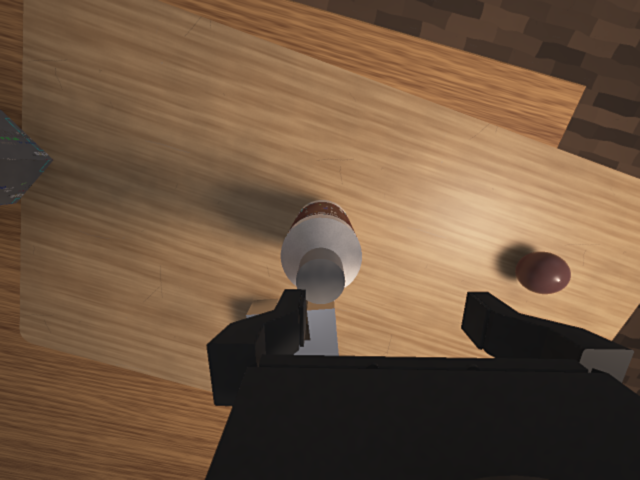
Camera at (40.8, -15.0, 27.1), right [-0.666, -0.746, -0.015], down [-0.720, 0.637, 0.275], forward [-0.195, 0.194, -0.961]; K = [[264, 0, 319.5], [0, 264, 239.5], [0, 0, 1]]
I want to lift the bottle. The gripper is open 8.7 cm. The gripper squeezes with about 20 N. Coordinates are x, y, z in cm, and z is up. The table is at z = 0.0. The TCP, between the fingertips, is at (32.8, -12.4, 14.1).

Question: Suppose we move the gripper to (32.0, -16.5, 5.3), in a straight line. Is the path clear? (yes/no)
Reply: no

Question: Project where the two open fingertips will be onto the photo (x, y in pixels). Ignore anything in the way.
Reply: (355, 232) and (457, 233)

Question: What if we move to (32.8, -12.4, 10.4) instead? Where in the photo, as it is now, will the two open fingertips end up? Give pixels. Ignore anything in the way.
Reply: (309, 280) and (436, 281)

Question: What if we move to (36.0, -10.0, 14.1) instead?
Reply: (235, 295) and (393, 297)

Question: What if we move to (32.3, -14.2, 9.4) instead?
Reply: (334, 263) and (455, 265)

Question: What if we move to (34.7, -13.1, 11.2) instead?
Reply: (298, 258) and (434, 260)
